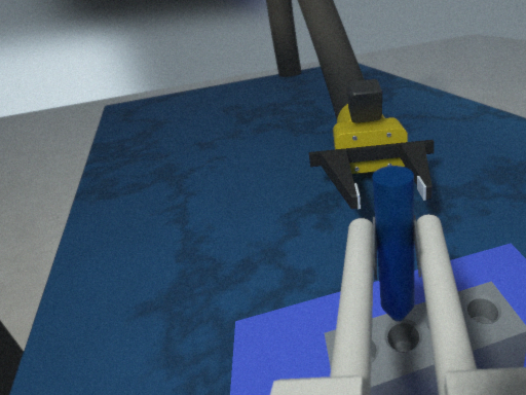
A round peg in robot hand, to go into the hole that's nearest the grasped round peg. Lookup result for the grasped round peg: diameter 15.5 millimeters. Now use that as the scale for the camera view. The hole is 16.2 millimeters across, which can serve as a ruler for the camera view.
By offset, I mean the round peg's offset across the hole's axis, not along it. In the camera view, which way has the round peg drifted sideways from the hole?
To the left
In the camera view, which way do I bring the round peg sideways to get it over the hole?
To the right
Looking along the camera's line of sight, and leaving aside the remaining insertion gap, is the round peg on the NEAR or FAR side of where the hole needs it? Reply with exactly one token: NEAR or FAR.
NEAR
